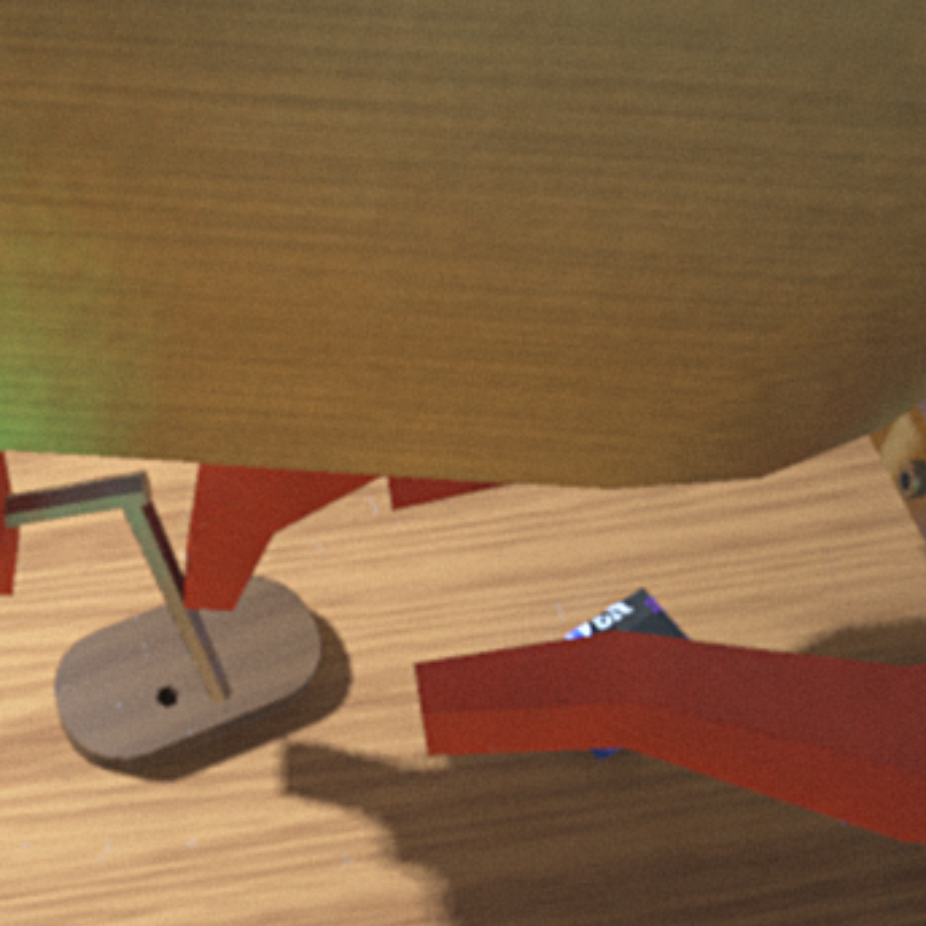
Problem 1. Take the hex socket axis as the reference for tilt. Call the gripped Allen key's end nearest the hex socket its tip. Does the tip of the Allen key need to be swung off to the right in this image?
No.

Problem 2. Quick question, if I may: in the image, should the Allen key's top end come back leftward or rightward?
It should come back 21.8° rightward.

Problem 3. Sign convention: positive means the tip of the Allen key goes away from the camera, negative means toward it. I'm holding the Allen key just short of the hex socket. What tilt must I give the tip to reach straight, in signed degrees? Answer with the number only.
7.4

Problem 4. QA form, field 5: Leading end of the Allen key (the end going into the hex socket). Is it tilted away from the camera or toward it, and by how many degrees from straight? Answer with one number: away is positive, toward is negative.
-7.4°

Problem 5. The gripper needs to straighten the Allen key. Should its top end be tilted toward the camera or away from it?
toward

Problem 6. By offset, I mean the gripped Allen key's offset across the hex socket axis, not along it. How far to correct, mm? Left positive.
8.8 mm

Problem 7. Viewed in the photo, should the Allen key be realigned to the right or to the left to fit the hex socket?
Left

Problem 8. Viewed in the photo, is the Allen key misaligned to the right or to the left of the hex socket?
Right

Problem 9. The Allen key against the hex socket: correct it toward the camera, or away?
away

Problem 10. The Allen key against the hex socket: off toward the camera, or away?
toward the camera
